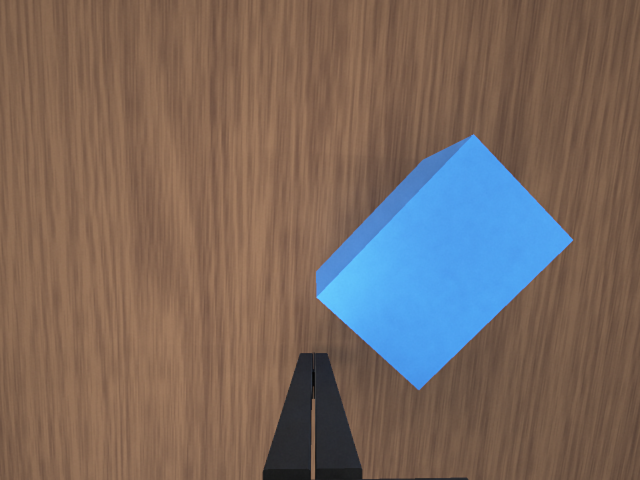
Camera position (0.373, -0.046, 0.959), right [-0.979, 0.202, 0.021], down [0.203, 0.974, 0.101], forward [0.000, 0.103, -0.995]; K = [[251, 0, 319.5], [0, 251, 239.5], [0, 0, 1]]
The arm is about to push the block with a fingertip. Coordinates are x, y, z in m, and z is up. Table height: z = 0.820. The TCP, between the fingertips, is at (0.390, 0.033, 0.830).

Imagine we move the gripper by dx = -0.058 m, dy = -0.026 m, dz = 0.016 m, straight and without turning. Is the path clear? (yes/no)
no

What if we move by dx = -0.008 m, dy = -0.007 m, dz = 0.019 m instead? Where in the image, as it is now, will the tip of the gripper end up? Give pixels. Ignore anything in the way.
(326, 372)
